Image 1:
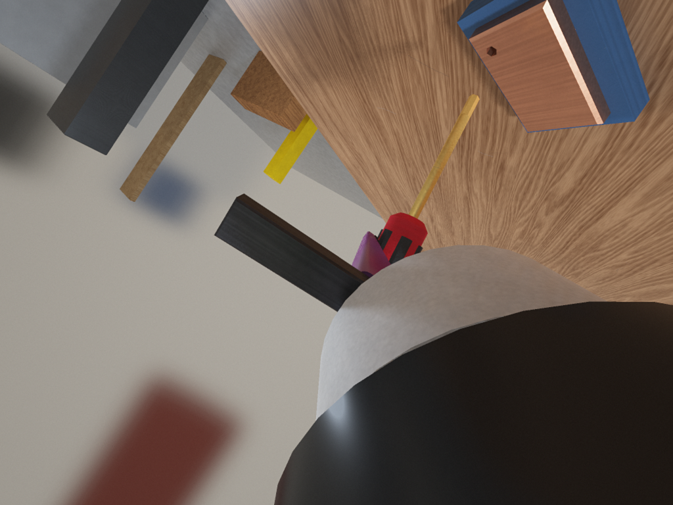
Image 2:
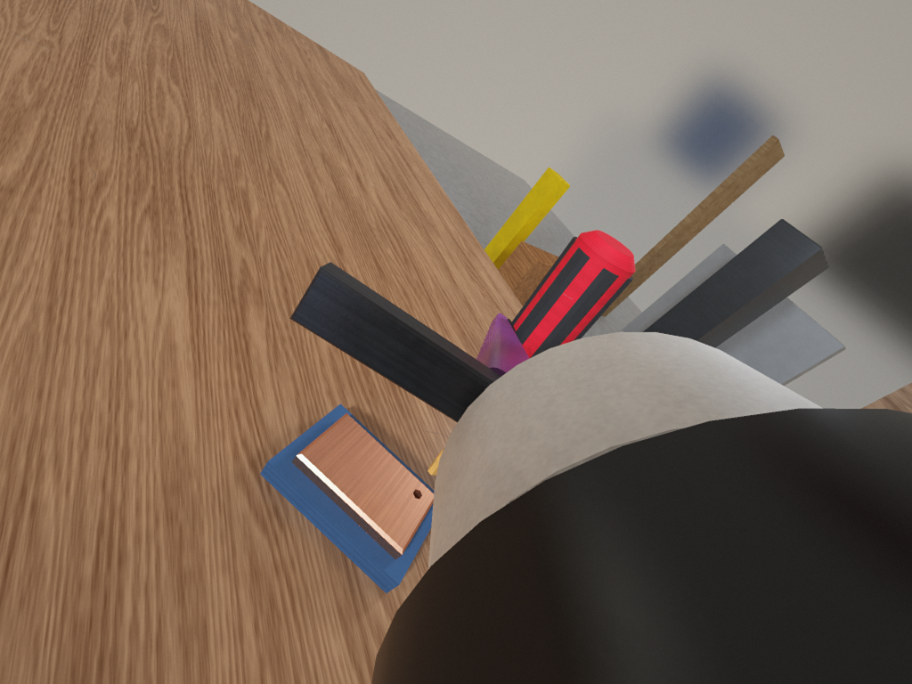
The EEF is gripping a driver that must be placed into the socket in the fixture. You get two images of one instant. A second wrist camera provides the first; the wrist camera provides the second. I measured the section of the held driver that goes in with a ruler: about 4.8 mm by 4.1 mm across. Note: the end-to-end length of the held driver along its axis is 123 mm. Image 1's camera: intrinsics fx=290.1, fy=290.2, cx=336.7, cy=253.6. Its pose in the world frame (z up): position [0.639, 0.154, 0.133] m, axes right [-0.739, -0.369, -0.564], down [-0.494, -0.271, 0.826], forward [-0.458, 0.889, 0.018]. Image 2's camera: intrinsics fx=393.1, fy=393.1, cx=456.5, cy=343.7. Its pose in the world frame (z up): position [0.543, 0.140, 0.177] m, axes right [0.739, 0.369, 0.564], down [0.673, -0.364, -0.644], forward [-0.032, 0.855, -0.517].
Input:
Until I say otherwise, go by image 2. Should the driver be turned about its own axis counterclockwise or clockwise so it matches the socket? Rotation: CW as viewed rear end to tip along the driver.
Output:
Clockwise

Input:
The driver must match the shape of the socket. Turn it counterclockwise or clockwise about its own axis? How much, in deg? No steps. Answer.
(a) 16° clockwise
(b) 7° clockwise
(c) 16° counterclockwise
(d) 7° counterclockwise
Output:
a

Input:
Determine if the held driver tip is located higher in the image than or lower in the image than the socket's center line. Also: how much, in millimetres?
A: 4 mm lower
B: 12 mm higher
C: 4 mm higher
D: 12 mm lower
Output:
C

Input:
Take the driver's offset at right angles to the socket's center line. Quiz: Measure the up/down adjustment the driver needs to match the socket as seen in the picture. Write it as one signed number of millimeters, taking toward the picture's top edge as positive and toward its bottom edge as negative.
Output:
-4 mm

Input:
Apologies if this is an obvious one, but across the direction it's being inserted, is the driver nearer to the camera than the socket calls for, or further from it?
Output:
nearer

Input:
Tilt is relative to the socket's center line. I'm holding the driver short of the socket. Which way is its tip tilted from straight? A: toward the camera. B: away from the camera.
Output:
B
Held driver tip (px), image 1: (474, 97)
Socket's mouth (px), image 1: (491, 51)
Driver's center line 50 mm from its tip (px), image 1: (423, 195)
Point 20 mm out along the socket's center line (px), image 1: (466, 88)
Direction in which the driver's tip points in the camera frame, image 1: [0.45, -0.89, -0.03]
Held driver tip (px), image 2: (432, 471)
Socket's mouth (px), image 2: (417, 494)
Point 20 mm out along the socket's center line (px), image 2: (439, 475)
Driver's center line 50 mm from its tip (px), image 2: (486, 403)
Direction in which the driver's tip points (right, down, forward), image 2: [-0.45, 0.70, 0.55]
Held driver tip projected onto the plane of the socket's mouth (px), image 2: (407, 492)
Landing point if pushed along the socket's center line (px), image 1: (502, 56)

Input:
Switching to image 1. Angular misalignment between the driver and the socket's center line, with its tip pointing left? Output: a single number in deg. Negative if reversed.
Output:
7

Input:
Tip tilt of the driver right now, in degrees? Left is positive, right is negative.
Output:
+7°
